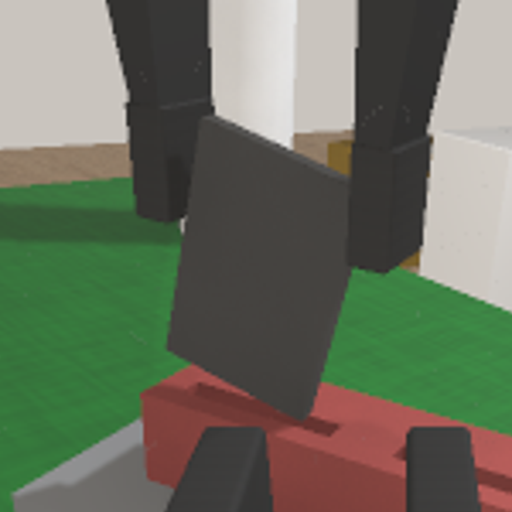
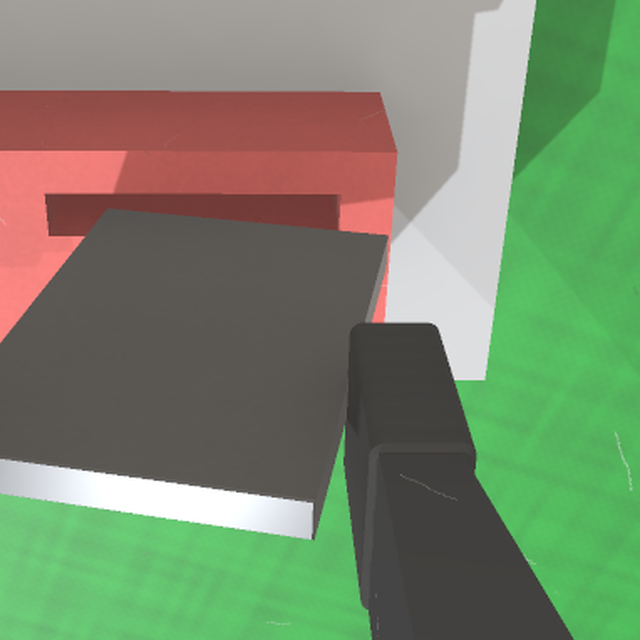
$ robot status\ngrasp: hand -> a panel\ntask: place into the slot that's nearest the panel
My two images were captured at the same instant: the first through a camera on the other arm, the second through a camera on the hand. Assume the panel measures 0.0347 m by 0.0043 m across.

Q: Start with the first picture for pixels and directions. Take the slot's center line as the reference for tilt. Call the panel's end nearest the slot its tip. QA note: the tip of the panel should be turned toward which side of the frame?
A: Right

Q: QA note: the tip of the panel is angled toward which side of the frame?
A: Left

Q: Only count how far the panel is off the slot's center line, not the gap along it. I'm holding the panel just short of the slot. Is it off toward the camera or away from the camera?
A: It's off away from the camera.

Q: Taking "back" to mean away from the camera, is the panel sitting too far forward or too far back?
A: too far back

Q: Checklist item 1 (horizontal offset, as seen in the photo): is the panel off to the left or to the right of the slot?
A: Left

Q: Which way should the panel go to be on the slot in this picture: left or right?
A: right

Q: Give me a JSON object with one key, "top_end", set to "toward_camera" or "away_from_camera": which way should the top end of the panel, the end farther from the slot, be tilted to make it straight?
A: {"top_end": "away_from_camera"}

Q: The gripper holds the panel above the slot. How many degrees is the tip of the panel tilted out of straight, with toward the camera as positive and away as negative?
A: -7°
